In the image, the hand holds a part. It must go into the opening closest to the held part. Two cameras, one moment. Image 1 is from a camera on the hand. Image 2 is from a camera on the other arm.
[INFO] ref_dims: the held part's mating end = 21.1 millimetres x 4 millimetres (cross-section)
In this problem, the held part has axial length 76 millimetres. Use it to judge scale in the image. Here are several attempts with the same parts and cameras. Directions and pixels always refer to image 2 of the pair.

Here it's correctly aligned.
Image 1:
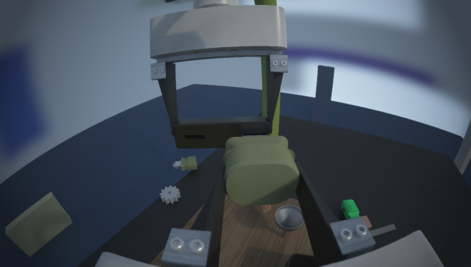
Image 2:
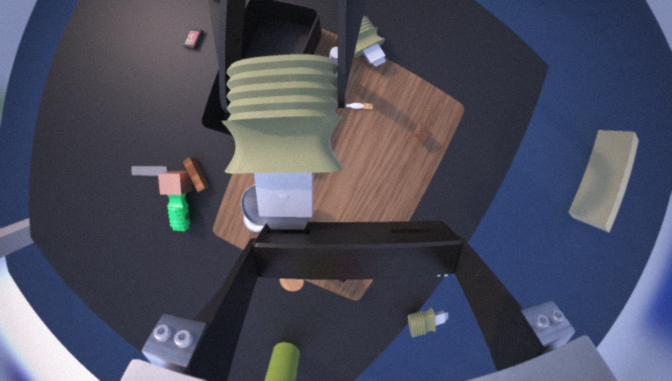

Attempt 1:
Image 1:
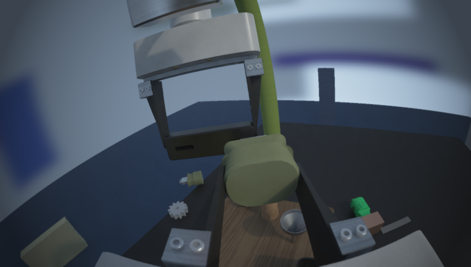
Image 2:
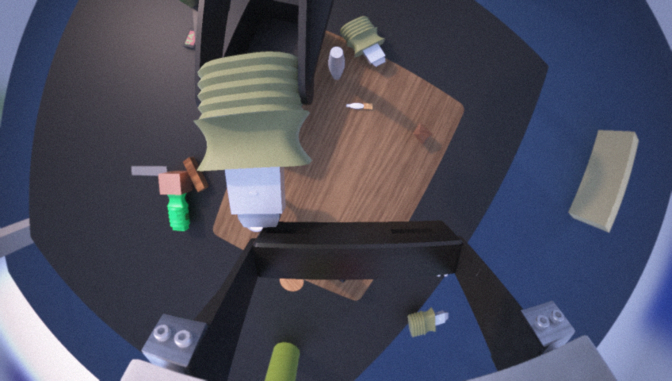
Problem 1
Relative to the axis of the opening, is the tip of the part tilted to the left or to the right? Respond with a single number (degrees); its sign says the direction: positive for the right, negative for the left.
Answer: 1
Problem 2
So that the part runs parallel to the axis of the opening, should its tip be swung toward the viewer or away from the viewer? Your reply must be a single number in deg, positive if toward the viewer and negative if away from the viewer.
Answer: -3
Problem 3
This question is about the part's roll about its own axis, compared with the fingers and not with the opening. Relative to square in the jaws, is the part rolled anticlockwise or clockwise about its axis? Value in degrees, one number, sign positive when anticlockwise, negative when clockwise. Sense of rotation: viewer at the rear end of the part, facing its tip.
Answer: 8
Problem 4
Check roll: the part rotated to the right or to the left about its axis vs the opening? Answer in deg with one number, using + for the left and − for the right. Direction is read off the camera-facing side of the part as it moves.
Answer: -1
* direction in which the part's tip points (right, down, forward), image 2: [0.03, 0.97, 0.23]
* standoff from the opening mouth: 3.5 mm

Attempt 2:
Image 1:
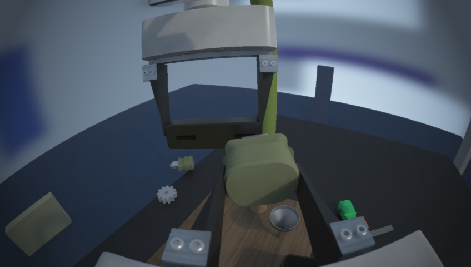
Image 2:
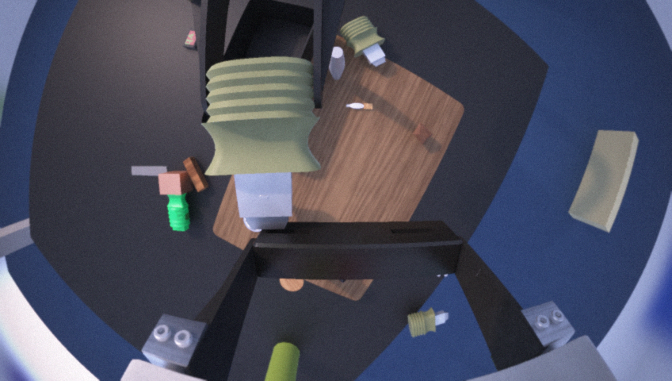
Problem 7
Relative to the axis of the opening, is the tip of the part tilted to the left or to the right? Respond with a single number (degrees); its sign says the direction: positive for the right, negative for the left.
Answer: 0
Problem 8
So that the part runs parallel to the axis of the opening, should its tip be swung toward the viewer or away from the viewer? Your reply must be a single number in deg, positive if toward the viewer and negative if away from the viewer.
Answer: 0
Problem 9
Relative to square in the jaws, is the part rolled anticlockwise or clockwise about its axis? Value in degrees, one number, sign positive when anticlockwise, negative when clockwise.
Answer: 7
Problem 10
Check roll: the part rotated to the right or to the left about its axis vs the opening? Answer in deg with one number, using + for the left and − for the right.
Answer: -7
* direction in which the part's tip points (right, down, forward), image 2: [0.00, 0.96, 0.27]
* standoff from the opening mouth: 1.7 mm

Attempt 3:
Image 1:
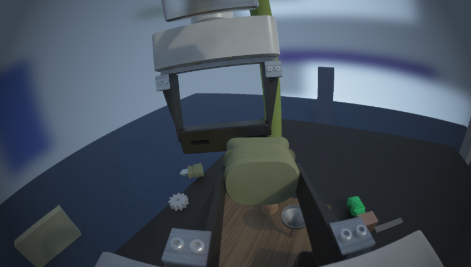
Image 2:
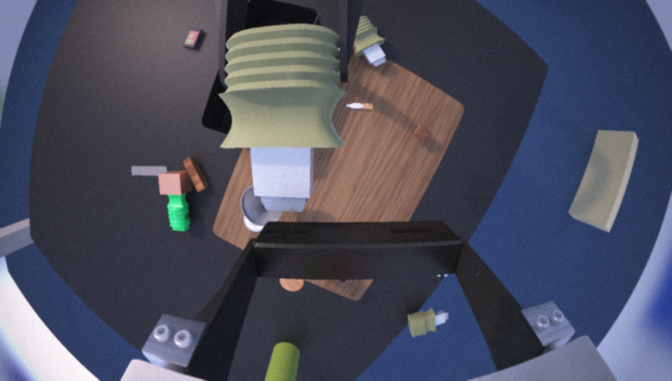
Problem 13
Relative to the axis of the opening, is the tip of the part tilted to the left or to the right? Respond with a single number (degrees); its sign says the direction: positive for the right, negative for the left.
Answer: -1
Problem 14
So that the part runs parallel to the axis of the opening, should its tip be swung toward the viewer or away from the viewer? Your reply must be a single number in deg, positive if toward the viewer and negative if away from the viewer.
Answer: 1
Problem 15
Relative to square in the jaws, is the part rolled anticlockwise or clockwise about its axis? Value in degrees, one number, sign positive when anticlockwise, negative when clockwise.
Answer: 0
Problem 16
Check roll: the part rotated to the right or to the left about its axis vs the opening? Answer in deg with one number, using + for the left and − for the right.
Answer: 4
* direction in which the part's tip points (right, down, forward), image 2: [-0.02, 0.96, 0.28]
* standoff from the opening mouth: 12.8 mm

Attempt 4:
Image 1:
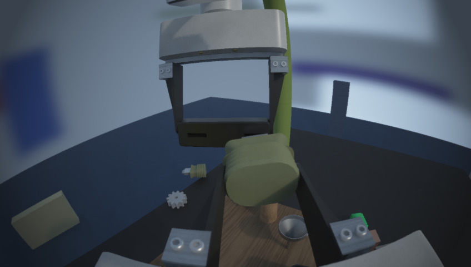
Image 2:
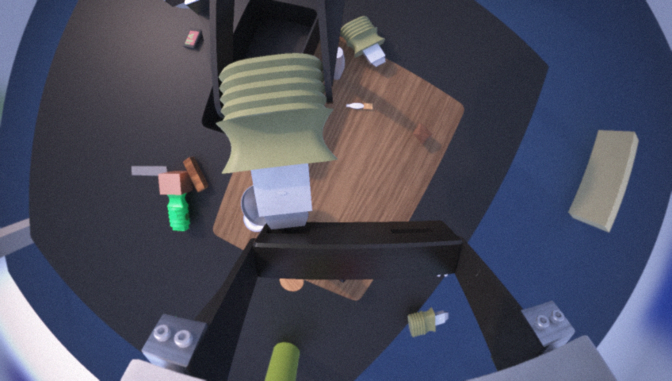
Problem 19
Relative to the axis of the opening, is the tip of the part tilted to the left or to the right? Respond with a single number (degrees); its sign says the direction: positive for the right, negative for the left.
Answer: 4
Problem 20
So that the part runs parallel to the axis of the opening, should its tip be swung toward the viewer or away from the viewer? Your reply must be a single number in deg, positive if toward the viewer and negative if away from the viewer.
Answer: -6
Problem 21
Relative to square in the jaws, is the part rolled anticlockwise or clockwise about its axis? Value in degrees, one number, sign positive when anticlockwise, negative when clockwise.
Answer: 7
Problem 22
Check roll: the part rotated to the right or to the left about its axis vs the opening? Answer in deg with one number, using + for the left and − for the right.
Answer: -7
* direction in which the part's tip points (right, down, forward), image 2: [0.09, 0.98, 0.19]
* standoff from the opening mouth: 2.8 mm

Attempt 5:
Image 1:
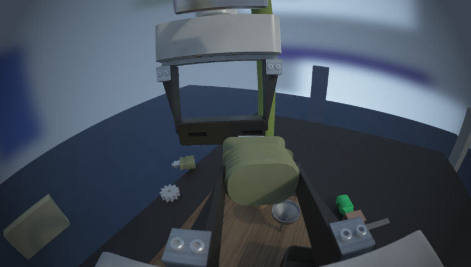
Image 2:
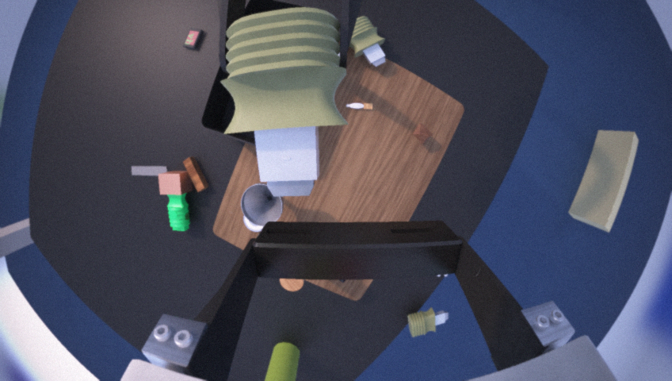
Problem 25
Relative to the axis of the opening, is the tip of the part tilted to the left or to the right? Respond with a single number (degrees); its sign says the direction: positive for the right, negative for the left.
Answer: 2
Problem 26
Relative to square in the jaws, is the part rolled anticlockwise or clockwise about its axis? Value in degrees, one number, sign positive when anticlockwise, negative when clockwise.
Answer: -3
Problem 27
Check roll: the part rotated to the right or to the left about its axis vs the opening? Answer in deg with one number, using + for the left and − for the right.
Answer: 3
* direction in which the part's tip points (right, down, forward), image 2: [0.04, 0.96, 0.27]
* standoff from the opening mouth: 19.8 mm
